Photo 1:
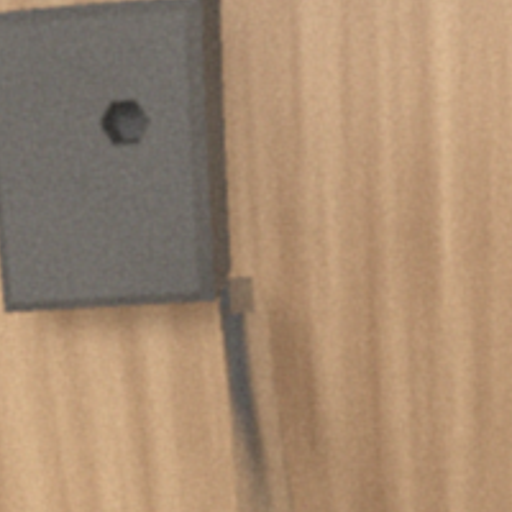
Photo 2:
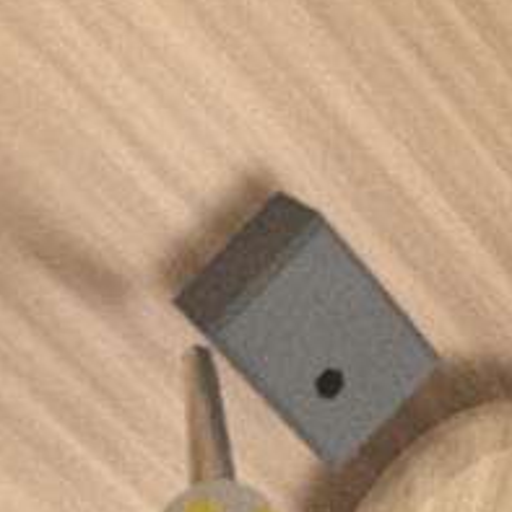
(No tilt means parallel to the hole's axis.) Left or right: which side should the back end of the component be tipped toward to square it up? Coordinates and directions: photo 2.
Right

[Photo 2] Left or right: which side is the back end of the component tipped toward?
Left

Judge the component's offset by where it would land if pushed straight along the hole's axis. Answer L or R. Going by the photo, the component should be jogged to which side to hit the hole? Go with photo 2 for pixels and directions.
R

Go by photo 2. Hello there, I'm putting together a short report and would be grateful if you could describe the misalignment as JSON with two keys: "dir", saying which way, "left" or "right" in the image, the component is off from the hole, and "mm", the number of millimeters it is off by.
{"dir": "left", "mm": 26.5}

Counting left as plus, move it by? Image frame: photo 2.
-26.5 mm

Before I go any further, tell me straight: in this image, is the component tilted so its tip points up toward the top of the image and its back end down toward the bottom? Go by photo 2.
No

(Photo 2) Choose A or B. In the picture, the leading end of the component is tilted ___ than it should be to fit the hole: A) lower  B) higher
A

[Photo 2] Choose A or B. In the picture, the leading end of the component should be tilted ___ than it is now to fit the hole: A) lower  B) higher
B

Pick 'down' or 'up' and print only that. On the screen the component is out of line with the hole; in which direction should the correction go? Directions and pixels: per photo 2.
down

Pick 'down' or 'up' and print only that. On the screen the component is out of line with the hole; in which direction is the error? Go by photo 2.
up
